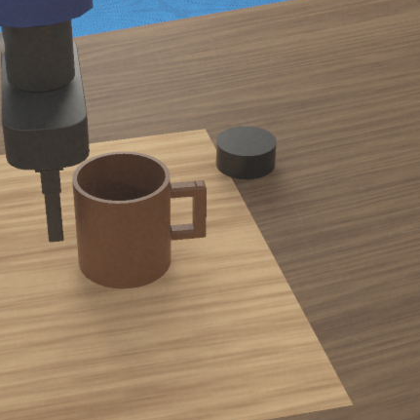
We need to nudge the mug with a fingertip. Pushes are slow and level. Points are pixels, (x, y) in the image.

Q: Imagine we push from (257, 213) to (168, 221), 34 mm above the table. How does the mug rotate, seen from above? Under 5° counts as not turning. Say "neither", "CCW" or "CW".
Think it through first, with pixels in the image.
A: In the image, it goes mostly left.
The center of mass is at (131, 224).
The push's line passes through the center of mass.
Pushing left, through the center of mass, slides it with almost no turn.
Answer: neither
